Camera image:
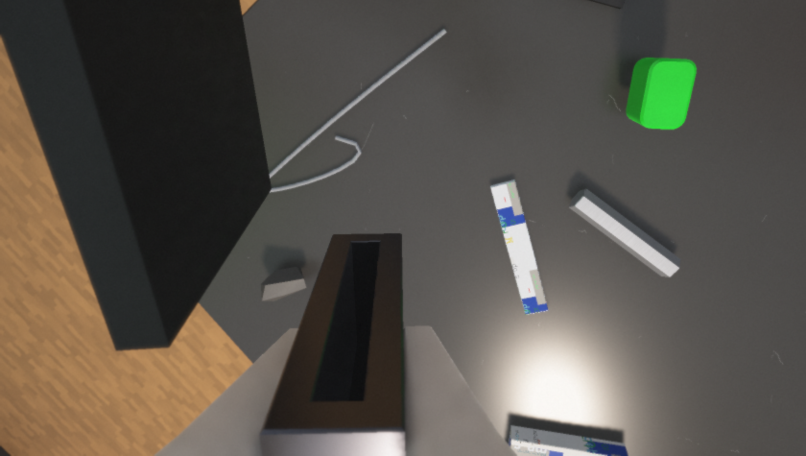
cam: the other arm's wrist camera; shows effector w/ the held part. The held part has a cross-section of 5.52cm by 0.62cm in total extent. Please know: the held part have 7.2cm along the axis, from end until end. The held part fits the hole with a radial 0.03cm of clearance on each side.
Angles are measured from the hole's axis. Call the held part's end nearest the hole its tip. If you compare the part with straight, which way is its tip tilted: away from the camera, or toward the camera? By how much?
Away from the camera, 3 degrees
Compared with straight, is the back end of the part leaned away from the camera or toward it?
Toward the camera
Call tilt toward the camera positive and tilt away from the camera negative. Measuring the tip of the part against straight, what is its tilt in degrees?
-3°
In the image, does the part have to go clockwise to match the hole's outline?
Yes.
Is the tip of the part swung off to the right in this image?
Yes.
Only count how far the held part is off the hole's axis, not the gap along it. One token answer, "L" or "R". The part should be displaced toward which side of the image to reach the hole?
R
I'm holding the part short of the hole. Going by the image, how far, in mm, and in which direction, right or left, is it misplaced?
22.6 mm, left
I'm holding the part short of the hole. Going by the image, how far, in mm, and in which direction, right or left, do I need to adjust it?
22.6 mm, right
